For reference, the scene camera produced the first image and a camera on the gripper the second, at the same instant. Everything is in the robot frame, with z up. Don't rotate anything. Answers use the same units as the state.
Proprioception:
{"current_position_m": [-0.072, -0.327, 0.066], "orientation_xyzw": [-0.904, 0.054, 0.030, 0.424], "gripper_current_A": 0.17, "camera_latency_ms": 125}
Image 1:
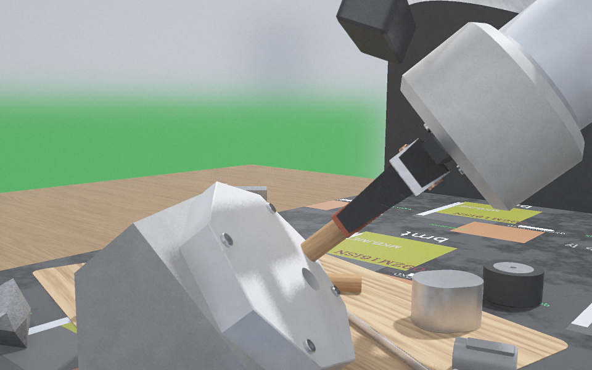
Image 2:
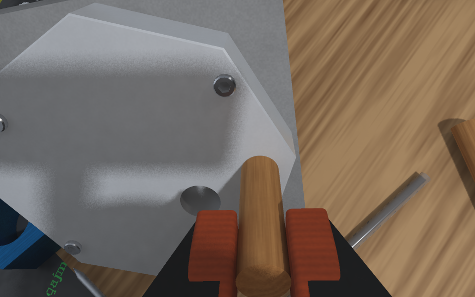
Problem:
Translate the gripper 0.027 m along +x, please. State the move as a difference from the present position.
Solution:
[0.027, 0.000, 0.000]
